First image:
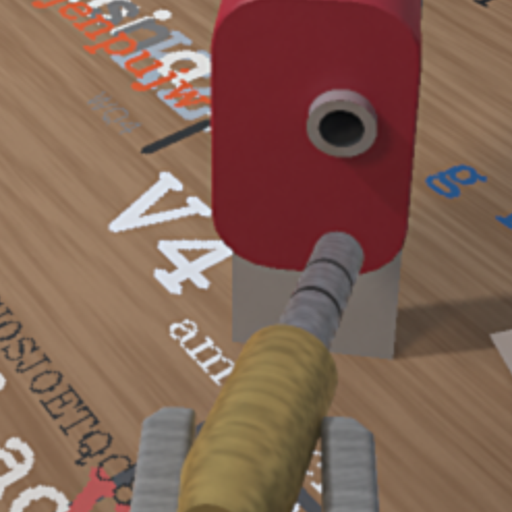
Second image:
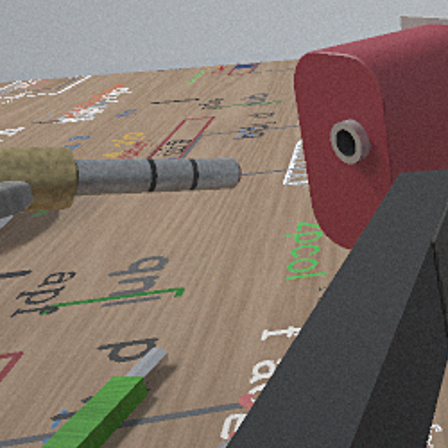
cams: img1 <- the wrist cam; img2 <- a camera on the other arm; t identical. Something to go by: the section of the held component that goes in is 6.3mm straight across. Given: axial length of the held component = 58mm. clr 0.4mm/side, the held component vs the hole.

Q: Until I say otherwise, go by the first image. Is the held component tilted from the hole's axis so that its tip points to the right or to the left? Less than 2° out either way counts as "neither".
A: Right

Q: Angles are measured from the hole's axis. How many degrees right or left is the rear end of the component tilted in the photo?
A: 9° left.

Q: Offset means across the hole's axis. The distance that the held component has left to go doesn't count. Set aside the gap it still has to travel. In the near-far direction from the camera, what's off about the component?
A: It's too near the camera.

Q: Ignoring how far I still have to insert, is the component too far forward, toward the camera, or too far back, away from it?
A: It's too far forward.

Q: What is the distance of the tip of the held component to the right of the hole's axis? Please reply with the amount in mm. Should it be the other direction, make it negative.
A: 1.1

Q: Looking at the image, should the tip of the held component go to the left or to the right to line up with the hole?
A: Left

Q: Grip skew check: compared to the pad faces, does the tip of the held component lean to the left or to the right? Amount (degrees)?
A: Right, 13°

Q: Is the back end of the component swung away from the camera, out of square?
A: No
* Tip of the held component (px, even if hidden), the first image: x=340, y=251
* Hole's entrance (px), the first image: x=341, y=128
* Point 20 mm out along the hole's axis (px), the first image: x=335, y=214
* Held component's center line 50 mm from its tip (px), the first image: x=239, y=484
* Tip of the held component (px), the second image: x=236, y=173
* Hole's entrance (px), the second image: x=345, y=143
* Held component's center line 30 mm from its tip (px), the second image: x=66, y=178
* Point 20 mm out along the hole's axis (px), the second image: x=278, y=169
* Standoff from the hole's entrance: 30.6 mm
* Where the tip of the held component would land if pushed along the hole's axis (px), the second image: x=347, y=131
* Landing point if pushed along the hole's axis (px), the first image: x=349, y=112
